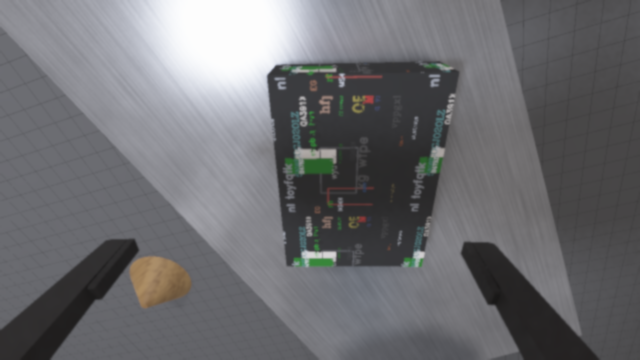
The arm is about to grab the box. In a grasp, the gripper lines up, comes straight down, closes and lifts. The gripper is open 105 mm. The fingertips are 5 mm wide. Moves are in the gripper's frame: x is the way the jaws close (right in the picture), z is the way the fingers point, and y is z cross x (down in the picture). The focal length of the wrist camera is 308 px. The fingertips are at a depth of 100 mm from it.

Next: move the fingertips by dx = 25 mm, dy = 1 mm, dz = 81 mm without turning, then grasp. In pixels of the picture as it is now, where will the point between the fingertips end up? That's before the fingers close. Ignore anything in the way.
(356, 146)

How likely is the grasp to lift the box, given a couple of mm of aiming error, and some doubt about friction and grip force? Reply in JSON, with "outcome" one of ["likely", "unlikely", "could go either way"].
{"outcome": "likely"}

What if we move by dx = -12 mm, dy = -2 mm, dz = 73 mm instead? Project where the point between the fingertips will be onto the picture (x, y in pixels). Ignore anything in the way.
(286, 148)

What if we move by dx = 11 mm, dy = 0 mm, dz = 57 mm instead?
(330, 165)
